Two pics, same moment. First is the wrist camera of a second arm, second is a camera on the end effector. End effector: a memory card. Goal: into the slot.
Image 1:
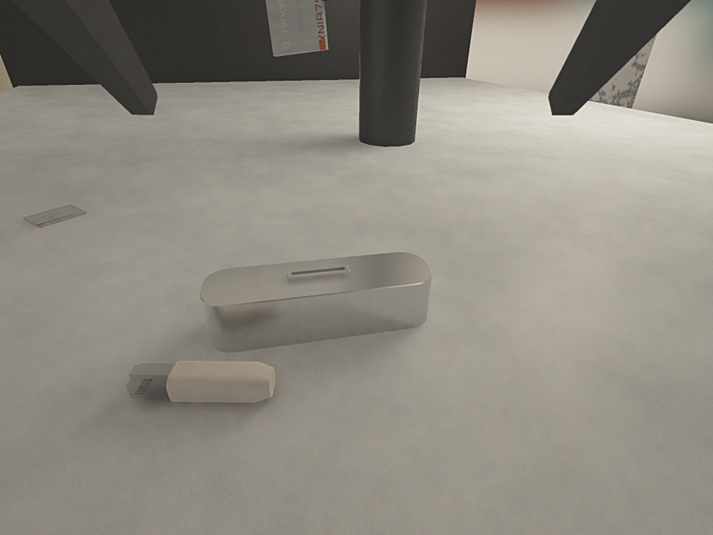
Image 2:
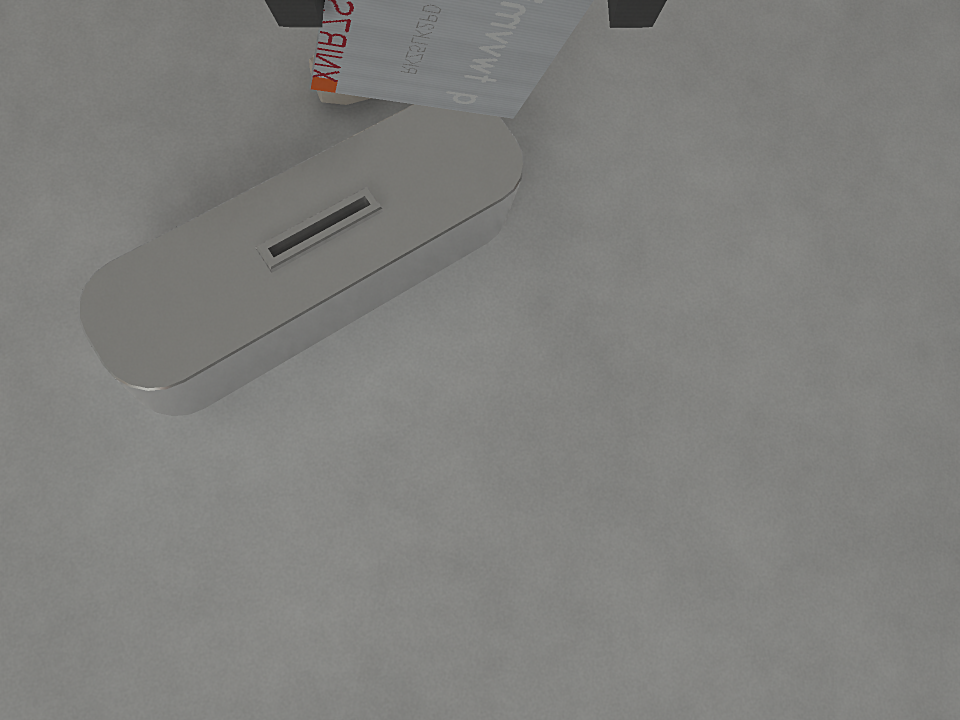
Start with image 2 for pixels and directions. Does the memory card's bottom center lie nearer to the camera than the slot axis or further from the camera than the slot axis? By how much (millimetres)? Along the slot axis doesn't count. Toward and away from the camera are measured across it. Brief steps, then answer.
Image 2: bottom at (415,96), slot at (320,226)
Image 1: bottom at (300,53), slot at (318,270)
Let g be the gap along the axis, d the offset away from image 2's camera, and s the offset to the right in image 2
s ≈ 14.5 mm
In image 2 it looks 14.1 mm out along the axis: 0.42 g + 0.9 d - 0.08 s = 14.1
In image 1 it looks 87.6 mm out along the axis: 0.86 g - 0.46 d + 0.21 s = 87.6
Solving: g = 85.9 mm, d = -23.1 mm
So: nearer, 23.1 mm

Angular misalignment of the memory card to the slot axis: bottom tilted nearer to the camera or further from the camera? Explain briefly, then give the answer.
Bottom at (415,96)
10 mm back along its center line: (433,52)
If it were straight, that would be at (421,43)
The difference has a component of 8.0 px nearer to the camera
At about 8.17 px/mm, that's 8.0 / 8.17 = 1.0 mm
Its top leans asin(1.0 / 10) = 6° that way, so its bottom points further from the camera
So: further

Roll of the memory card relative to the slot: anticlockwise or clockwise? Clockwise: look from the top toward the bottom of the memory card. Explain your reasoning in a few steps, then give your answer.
Across its bottom, its midline runs from (310,81) to (512,111)
Matched to the slot, that would run from (326,139) to (497,57)
So it's rolled about 34° clockwise
So: clockwise

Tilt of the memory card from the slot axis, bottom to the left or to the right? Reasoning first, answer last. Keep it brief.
Bottom at (415,96)
10 mm back along its center line: (433,52)
If it were straight, that would be at (421,43)
The difference has a component of 12.1 px to the right
At about 9.44 px/mm, that's 12.1 / 9.44 = 1.3 mm
Its top leans asin(1.3 / 10) = 7° that way, so its bottom points to the left
So: left

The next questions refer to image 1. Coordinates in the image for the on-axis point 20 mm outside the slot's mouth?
(316,230)

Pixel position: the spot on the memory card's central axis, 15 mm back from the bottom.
(295,9)

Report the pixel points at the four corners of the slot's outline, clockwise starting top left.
(291,272), (344,266), (345,269), (291,275)

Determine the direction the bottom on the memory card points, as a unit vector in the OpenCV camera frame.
[0.07, 0.92, 0.40]

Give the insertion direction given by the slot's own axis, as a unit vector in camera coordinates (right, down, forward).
[-0.02, 0.86, 0.52]

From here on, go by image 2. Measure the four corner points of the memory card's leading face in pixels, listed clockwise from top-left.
(311,73), (513,103), (512,119), (310,90)

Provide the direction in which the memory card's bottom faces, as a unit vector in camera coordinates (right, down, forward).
[-0.27, 0.18, 0.95]

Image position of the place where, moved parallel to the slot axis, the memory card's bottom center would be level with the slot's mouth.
(389,325)

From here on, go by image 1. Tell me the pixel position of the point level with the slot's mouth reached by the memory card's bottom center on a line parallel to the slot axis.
(310,244)
